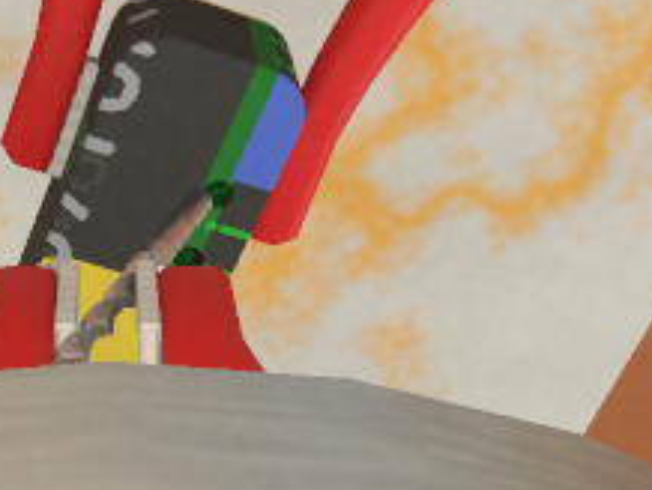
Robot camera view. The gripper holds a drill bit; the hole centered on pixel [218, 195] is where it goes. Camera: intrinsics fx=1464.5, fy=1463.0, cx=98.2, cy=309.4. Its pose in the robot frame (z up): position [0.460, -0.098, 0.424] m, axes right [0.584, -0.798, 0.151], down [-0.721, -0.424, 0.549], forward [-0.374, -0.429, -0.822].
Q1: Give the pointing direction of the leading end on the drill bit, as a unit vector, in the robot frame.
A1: [0.05, -0.47, -0.88]
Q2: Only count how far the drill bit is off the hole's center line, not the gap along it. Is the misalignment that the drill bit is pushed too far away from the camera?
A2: No
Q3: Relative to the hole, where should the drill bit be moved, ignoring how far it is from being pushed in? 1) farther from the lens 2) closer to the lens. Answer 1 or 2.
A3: 1
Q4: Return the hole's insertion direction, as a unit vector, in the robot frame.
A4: [0.09, -0.12, -0.99]
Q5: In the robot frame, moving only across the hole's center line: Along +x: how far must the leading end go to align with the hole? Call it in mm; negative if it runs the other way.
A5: -5.6
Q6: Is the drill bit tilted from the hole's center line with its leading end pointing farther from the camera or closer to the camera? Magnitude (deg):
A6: 16° farther
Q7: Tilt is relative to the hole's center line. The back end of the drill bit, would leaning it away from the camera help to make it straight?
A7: Yes
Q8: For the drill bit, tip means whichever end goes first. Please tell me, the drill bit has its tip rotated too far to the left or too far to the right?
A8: Too far to the right.
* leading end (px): (199, 201)
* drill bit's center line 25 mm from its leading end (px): (151, 260)
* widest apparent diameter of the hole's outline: 31 px
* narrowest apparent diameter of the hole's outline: 27 px
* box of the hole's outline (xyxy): [202, 181, 233, 208]
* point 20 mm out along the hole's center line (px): (228, 271)
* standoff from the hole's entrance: 19.3 mm
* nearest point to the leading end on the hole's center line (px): (228, 268)
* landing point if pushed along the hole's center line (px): (191, 131)
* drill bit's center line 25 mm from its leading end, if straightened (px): (212, 313)
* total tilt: 21°
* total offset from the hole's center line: 10.6 mm
